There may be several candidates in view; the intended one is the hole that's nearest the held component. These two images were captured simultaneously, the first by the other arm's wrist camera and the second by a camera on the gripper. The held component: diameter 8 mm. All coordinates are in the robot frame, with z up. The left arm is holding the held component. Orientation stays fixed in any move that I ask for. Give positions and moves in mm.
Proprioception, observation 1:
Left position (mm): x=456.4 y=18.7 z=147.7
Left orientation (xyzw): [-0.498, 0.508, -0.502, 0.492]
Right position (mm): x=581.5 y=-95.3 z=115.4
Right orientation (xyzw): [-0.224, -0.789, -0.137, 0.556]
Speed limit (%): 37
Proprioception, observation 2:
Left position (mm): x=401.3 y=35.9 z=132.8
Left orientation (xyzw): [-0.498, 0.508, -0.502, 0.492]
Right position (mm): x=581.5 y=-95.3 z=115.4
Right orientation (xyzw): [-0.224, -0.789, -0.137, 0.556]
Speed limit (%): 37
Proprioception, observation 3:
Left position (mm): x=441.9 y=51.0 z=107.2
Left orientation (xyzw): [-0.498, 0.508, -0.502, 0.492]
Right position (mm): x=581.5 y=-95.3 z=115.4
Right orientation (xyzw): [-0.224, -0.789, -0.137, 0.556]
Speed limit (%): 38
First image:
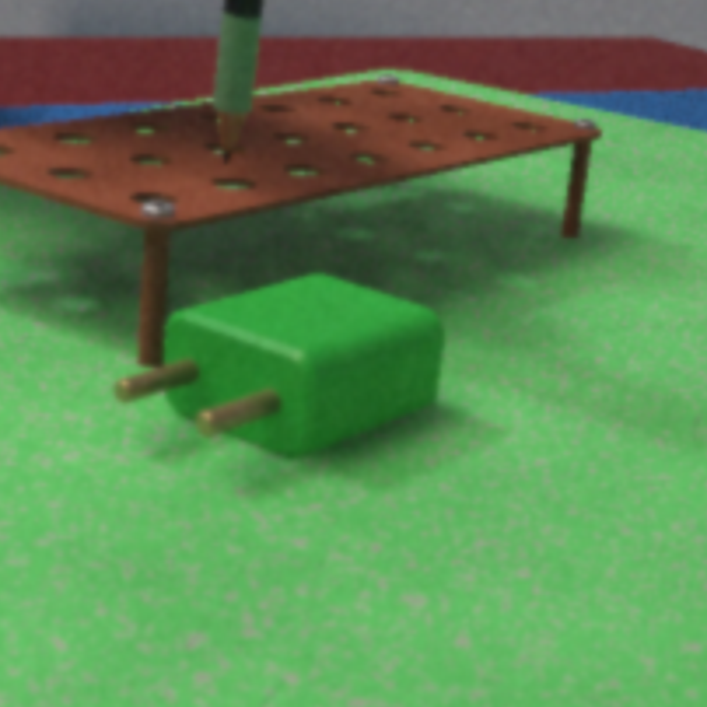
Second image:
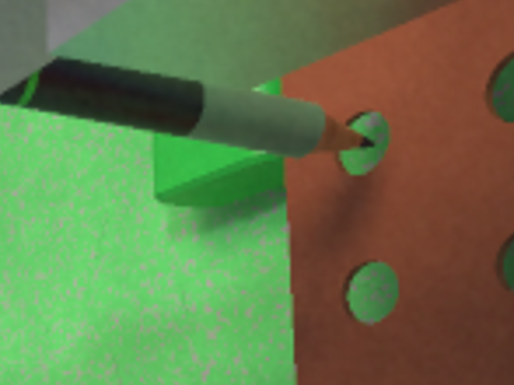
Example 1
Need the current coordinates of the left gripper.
x=441.9 y=51.0 z=107.2
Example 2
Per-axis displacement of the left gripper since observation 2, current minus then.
x=40.6 y=15.1 z=-25.6
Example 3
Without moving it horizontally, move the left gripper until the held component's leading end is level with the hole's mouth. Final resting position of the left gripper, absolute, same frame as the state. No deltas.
x=441.9 y=51.0 z=104.2
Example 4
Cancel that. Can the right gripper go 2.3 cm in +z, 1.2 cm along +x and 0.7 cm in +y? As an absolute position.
x=593.5 y=-88.3 z=138.4
